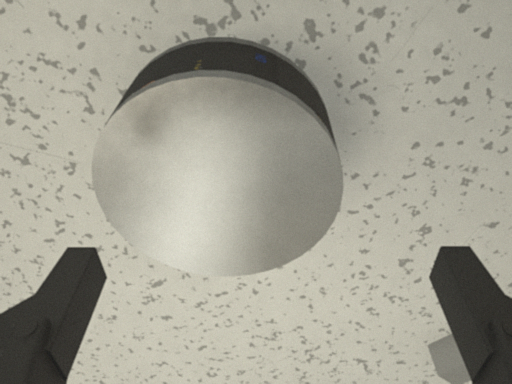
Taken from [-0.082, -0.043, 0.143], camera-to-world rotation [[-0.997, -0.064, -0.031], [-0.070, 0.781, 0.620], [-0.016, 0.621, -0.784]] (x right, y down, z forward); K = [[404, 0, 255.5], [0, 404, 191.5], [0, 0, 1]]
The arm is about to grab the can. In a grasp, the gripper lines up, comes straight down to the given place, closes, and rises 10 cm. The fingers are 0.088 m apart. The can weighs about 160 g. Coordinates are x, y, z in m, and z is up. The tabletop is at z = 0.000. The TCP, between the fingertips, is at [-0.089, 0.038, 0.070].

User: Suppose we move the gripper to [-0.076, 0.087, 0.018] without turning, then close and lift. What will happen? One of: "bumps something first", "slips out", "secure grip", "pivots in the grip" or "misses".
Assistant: slips out

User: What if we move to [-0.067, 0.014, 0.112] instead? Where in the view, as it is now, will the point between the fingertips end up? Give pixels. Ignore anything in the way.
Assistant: [128, 364]

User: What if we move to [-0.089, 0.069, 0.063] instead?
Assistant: [258, 308]

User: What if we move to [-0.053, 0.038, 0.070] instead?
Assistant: [128, 254]

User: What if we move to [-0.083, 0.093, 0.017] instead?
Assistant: [241, 254]

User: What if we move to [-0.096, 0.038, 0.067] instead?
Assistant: [289, 255]
